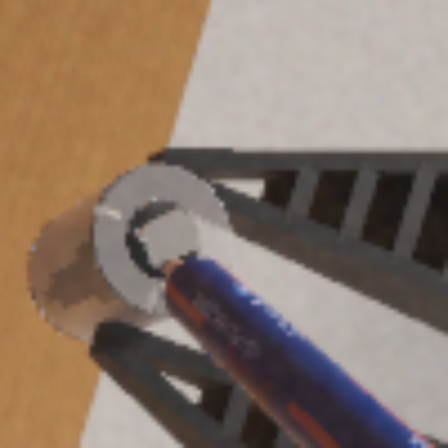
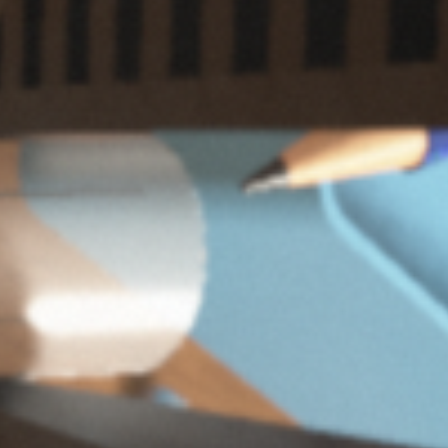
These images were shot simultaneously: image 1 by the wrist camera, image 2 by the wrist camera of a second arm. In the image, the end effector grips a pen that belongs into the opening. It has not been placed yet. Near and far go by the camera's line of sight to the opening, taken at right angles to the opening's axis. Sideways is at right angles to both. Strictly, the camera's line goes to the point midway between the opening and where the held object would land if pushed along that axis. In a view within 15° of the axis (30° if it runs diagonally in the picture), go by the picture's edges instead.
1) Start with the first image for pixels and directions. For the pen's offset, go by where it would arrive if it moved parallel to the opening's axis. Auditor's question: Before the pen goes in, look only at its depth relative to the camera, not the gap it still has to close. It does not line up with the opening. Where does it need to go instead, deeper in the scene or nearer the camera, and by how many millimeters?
Deeper in the scene, 4 mm
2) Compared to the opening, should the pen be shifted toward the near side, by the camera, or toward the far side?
Toward the far side, 4 mm.
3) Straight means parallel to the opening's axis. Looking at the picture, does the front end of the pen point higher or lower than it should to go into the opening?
higher
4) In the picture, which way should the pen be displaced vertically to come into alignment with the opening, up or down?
Up
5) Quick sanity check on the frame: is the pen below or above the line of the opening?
Below
